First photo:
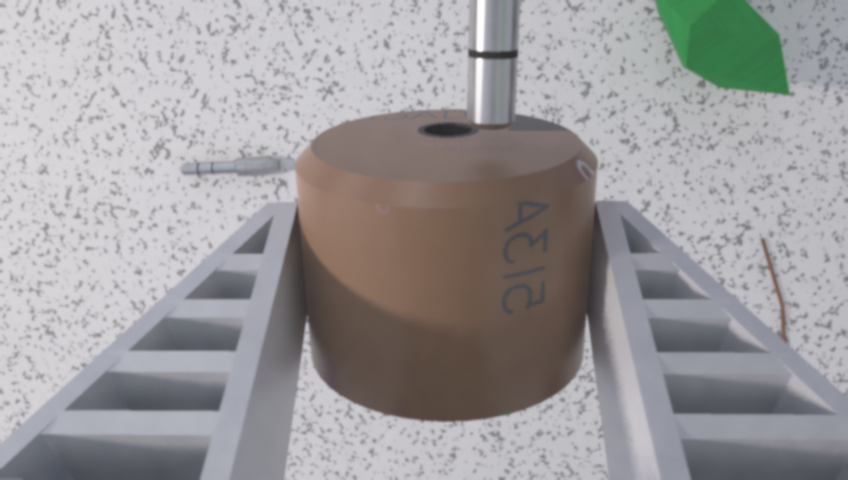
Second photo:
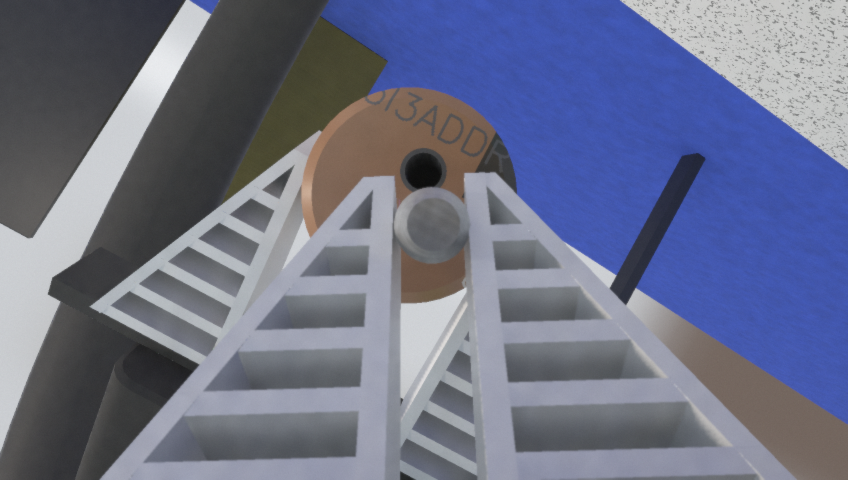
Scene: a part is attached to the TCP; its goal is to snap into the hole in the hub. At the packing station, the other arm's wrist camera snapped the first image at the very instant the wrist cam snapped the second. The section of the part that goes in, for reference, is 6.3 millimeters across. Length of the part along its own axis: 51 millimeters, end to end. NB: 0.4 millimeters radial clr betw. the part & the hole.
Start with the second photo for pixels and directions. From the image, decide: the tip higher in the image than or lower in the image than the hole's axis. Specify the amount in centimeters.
lower, 1.08 cm
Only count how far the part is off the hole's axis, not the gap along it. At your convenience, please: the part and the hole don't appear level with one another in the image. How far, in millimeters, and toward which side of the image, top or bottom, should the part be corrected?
Toward the top, 10.8 mm
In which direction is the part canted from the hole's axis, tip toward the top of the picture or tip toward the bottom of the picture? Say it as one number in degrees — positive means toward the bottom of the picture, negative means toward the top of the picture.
1
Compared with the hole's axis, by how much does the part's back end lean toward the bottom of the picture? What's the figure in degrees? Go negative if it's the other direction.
-1
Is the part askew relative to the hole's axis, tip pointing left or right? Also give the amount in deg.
left, 2°
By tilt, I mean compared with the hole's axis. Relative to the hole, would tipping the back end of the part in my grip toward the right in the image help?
No
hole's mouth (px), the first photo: (448,129)
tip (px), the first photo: (490,126)
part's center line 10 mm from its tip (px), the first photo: (493,48)
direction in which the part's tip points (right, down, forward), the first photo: [0.00, 0.93, 0.36]
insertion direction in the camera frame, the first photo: [0.02, 0.92, 0.39]
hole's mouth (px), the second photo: (423,171)
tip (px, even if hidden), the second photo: (426,228)
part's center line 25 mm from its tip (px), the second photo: (429,227)
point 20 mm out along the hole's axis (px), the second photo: (421,163)
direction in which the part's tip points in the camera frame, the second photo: [-0.01, -0.01, 1.00]
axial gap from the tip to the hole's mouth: 0.29 cm
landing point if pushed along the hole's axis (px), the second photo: (426,228)
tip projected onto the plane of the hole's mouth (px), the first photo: (490,147)
